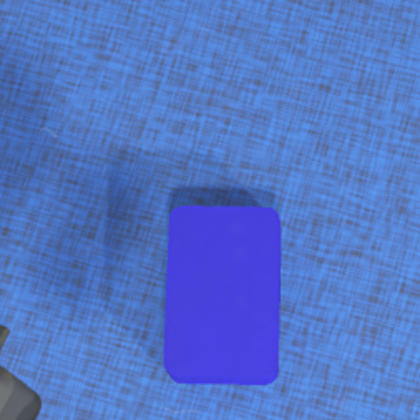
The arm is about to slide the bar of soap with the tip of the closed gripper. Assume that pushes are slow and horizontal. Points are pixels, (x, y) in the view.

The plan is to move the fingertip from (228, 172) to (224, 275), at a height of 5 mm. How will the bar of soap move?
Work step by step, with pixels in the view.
In the view, it goes mostly down.
The center of mass is at (224, 295).
The push's line passes through the center of mass.
Pushing down, through the center of mass, slides it with almost no turn.
Answer: It slides along with almost no turn.
